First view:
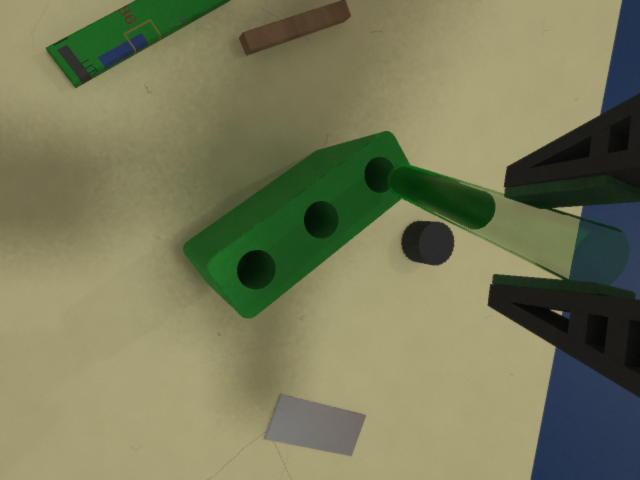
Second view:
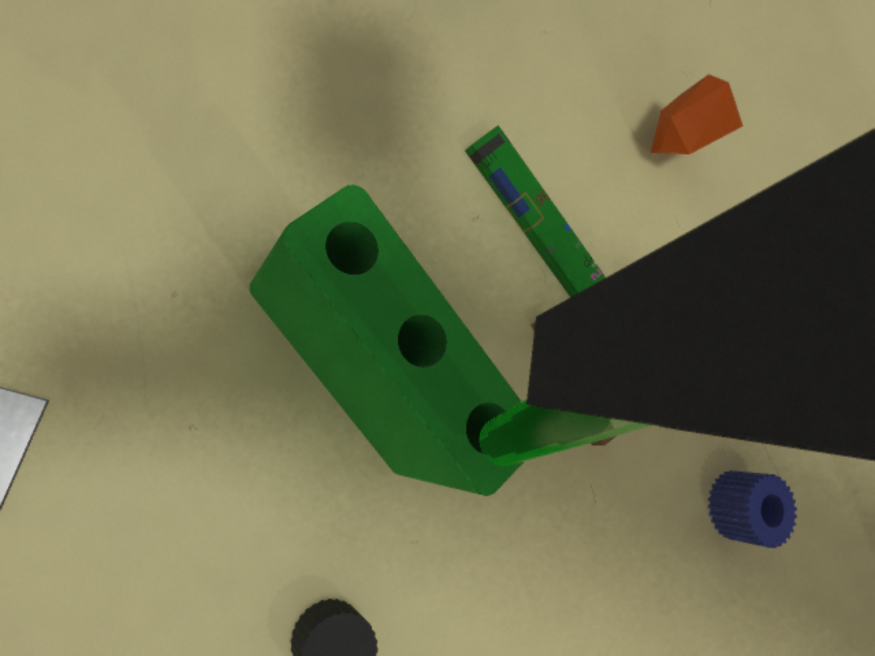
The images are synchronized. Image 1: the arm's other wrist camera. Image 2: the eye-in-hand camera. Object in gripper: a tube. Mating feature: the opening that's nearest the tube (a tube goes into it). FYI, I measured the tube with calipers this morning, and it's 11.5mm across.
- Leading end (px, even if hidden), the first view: (401, 179)
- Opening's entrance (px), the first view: (380, 174)
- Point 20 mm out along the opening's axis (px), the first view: (412, 171)
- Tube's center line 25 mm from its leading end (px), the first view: (435, 193)
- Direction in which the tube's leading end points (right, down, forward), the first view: [-0.23, -0.28, 0.93]
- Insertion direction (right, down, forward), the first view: [-0.40, -0.07, 0.91]
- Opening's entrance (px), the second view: (489, 428)
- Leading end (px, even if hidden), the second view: (502, 441)
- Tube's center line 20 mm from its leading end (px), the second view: (529, 430)
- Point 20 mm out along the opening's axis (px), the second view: (531, 429)
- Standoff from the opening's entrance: 10 mm
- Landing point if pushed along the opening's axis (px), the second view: (482, 440)
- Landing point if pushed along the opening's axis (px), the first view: (386, 181)
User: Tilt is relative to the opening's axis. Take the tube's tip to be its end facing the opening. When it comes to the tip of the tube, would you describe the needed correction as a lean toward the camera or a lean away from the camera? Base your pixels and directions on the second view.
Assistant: Toward
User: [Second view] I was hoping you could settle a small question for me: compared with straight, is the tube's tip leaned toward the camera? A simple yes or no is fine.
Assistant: No
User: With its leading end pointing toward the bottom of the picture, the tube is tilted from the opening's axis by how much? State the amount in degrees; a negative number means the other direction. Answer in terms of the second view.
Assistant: 8
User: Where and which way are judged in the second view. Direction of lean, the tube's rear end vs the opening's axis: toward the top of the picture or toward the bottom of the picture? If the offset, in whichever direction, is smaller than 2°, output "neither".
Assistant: Up
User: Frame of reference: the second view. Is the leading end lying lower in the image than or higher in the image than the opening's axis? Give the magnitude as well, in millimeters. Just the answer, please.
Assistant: 3 mm lower
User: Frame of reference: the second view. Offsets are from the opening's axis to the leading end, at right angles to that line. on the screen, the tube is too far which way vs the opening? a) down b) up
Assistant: a
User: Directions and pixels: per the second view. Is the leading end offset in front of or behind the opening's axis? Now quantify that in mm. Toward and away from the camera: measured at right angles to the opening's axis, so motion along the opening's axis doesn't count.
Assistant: 2 mm in front
